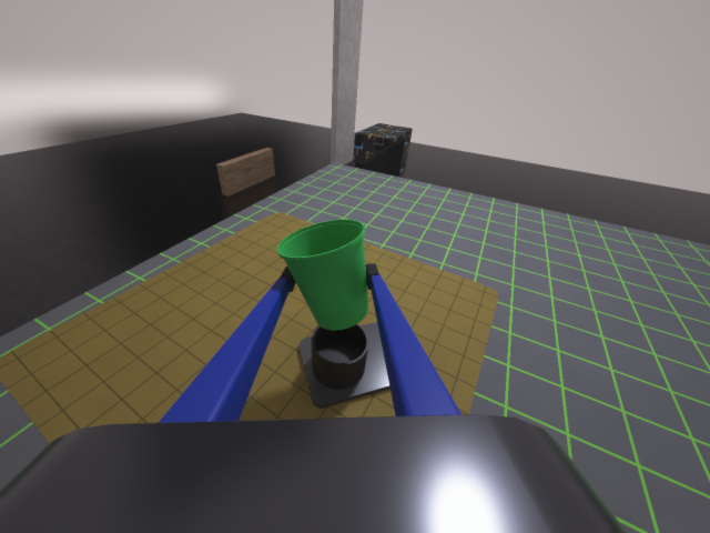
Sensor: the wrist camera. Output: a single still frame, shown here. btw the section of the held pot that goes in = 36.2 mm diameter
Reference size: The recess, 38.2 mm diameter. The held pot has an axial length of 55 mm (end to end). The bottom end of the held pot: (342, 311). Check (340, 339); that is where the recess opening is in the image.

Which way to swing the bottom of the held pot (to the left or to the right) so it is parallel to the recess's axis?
left
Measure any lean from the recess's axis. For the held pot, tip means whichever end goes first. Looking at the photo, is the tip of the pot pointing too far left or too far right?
It's pointing too far right.
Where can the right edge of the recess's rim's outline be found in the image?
(366, 341)
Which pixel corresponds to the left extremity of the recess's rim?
(313, 337)
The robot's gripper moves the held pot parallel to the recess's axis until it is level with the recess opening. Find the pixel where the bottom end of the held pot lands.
(340, 338)
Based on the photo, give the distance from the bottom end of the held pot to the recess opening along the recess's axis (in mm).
27.5 mm
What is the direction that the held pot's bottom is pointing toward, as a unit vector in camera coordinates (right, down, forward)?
[0.22, 0.87, 0.44]
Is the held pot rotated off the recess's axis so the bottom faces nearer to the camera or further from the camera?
nearer
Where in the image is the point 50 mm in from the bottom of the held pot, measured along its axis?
(322, 243)
